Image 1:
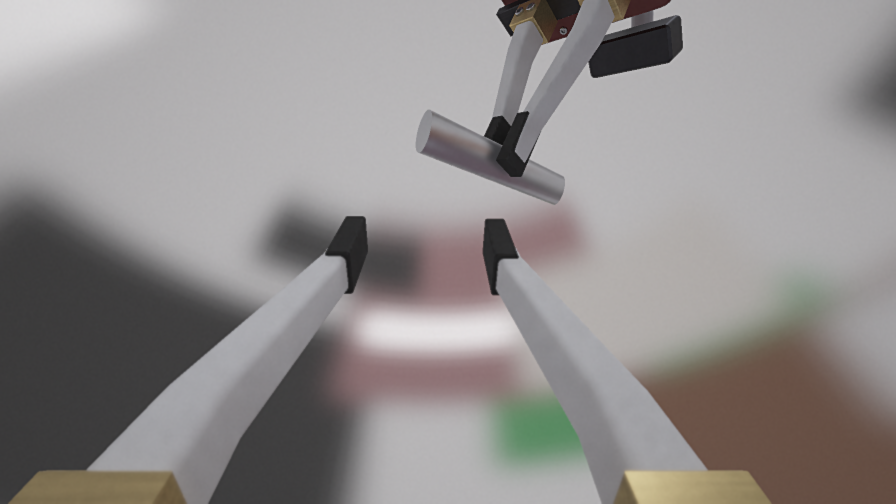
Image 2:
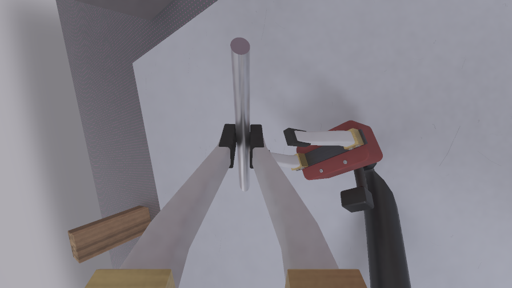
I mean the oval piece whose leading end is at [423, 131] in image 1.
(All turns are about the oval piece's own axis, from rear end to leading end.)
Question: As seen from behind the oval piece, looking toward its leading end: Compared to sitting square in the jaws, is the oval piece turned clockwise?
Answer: No
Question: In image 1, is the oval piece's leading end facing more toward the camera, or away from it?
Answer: Toward
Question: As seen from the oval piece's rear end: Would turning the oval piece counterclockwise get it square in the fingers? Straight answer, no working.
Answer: No
